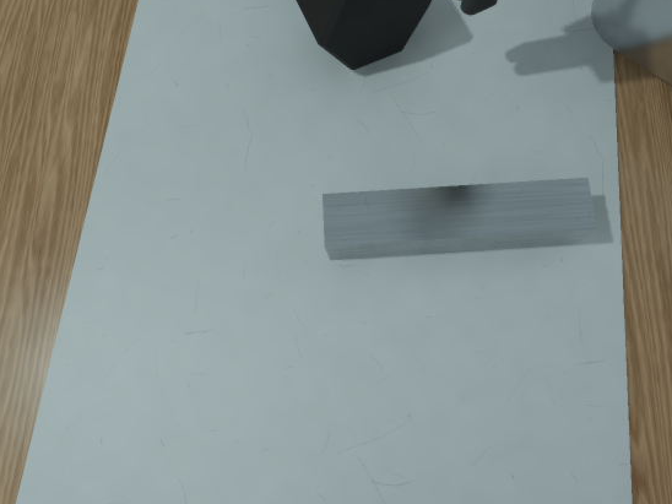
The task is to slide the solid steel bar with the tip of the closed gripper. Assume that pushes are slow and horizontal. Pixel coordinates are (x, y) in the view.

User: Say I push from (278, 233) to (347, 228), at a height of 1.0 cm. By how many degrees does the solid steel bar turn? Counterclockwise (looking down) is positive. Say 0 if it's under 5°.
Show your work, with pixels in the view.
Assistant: In the view, it goes mostly right.
The center of mass is at (455, 220).
The push's line passes through the center of mass.
Pushing right, through the center of mass, slides it with almost no turn.
Answer: 0
